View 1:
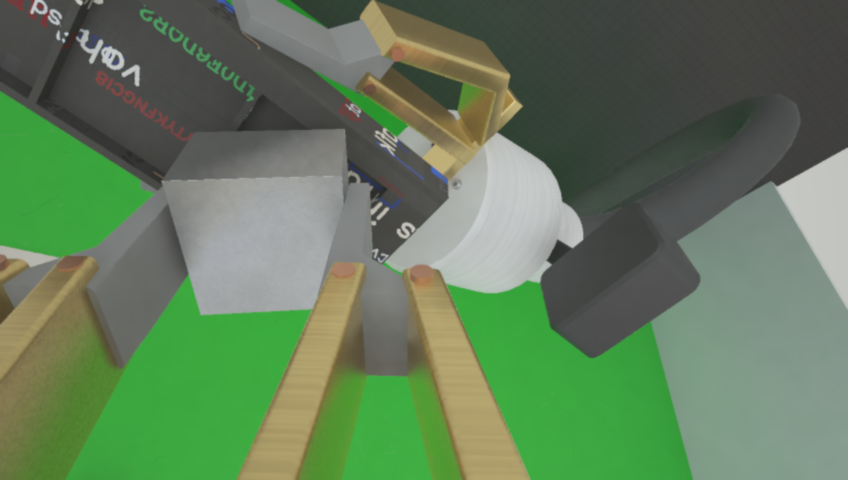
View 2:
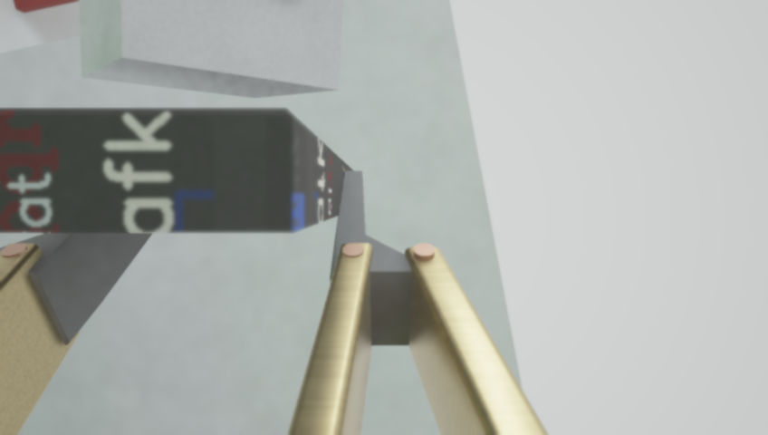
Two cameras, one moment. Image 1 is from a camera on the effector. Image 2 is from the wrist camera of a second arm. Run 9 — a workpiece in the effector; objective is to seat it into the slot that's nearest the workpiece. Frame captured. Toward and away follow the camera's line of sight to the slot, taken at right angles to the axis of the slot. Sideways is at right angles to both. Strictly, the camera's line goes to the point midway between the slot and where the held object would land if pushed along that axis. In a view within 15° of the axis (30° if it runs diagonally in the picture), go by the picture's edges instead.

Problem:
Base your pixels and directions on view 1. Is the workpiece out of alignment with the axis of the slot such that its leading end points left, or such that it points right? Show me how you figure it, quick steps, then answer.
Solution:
Leading end at (280, 195)
20 mm back along its center line: (271, 231)
If it were straight, that would be at (262, 229)
The difference has a component of 8.7 px right
At about 3.84 px/mm, that's 8.7 / 3.84 = 2.3 mm
Its rear end leans asin(2.3 / 20) = 7° that way, so its leading end points left
=> left

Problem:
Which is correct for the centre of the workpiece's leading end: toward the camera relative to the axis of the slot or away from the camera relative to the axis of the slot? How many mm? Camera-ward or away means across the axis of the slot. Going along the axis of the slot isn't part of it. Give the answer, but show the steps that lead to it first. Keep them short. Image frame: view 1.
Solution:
View 1: leading end at (280, 195), slot at (286, 194)
View 2: leading end at (207, 83), slot at (170, 143)
Let g be the gap along the axis, d the offset away from view 1's camera, and s the offset to the right in view 1
s ≈ -1.5 mm
In view 1 it looks 0.8 mm out along the axis: 0.52 g + 0.85 d + 0.01 s = 0.8
In view 2 it looks 13.3 mm out along the axis: 0.99 g - 0.03 d + 0.1 s = 13.3
Solving: g = 13.4 mm, d = -7.2 mm
=> toward, 7.2 mm
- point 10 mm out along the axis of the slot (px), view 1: (278, 209)
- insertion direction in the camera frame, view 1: [0.02, -0.54, 0.84]
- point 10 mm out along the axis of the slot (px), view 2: (170, 96)
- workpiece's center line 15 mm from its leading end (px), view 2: (207, 11)
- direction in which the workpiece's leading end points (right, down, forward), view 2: [-0.06, 0.99, 0.14]
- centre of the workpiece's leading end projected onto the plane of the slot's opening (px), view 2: (208, 145)
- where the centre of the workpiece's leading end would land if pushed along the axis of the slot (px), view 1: (290, 175)
